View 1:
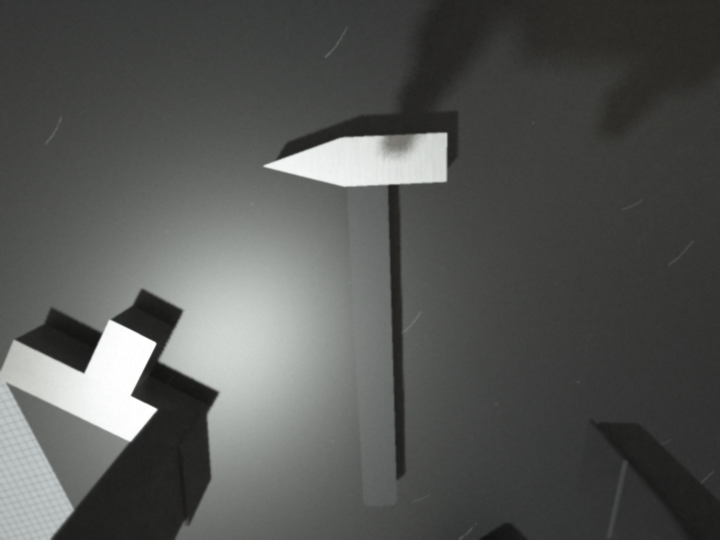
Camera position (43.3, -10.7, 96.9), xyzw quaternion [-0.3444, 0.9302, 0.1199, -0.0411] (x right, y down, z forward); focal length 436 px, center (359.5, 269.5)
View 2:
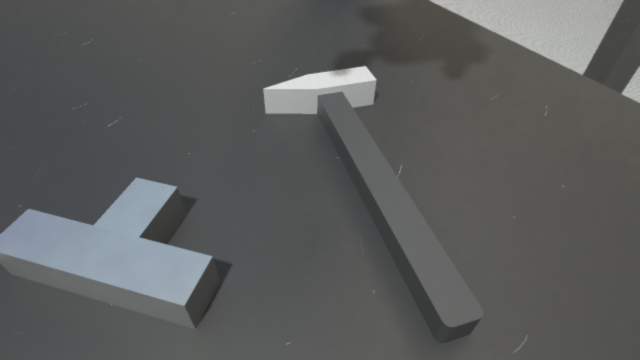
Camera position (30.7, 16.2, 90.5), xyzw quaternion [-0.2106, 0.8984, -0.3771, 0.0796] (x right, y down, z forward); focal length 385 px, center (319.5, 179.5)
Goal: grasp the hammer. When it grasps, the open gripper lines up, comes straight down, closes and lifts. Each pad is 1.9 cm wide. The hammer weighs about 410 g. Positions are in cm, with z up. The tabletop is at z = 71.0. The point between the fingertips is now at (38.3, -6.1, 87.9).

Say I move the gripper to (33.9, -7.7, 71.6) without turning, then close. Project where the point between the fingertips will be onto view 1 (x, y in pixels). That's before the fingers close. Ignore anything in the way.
(448, 298)

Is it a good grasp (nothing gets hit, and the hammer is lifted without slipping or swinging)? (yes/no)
no

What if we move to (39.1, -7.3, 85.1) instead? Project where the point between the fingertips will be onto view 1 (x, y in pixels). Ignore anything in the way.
(397, 344)

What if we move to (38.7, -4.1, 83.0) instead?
(340, 387)

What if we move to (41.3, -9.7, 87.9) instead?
(403, 257)

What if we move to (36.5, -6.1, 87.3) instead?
(447, 472)

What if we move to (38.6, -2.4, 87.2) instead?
(296, 514)

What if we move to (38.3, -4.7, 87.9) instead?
(358, 486)

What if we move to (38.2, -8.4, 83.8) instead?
(436, 320)
